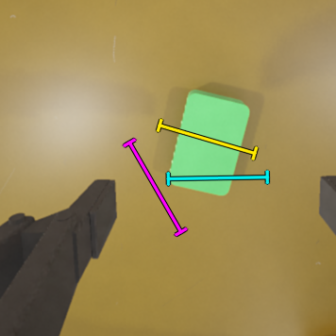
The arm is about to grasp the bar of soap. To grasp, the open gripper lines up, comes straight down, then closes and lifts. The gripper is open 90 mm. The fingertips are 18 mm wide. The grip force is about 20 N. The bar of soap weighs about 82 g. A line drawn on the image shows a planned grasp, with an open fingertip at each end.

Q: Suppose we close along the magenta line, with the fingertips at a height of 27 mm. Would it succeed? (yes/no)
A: no
